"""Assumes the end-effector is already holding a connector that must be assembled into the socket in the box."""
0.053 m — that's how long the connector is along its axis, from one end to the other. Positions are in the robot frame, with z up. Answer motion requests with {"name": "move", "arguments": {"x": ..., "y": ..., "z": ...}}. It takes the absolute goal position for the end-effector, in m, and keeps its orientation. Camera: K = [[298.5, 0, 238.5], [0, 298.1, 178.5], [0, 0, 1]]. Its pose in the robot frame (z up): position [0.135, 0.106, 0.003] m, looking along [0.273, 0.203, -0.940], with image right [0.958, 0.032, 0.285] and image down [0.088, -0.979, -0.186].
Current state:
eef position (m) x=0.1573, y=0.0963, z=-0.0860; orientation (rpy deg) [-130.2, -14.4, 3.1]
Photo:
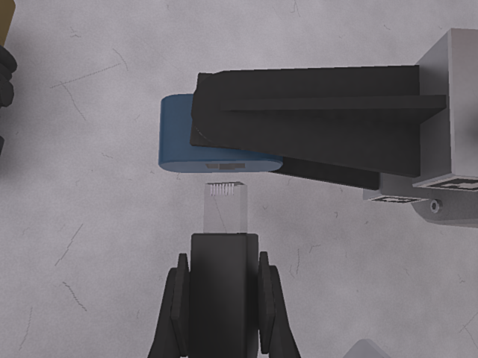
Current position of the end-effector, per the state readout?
x=0.1573, y=0.0963, z=-0.0860
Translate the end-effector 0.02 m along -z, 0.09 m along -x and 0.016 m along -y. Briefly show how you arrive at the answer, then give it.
Now at x=0.1573, y=0.0963, z=-0.0860
Move by x=-0.0900, y=-0.0160, z=-0.0200
x: 0.1573 - 0.0900 = 0.0673
y: 0.0963 - 0.0160 = 0.0803
z: -0.0860 - 0.0200 = -0.1060
So: {"name": "move", "arguments": {"x": 0.0673, "y": 0.0803, "z": -0.1060}}
